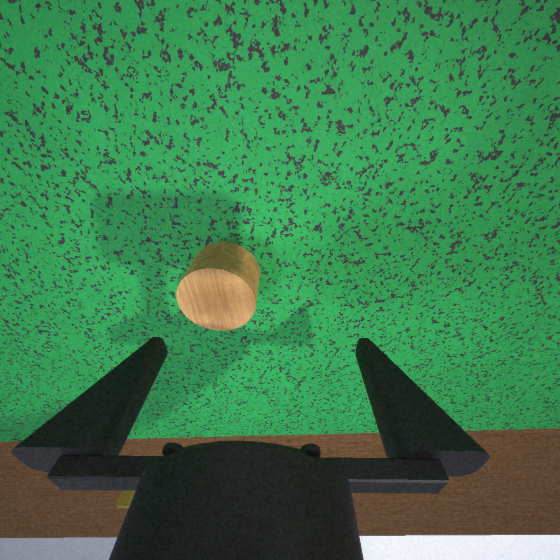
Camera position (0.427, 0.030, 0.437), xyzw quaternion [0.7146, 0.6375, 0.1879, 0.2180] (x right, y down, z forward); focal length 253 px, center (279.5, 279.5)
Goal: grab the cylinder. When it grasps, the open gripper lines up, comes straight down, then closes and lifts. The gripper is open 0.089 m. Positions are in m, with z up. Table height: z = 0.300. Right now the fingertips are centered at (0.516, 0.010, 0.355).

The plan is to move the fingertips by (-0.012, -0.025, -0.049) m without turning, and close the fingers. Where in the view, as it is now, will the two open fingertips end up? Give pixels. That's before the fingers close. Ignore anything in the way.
(149, 273) and (295, 273)

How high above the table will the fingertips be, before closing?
0.006 m

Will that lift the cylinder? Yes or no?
Yes

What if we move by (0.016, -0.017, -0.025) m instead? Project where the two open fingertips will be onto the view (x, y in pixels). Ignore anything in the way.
(164, 332) and (316, 332)

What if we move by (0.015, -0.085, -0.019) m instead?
(48, 348) and (200, 349)

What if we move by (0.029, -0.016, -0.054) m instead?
(188, 317) and (313, 318)
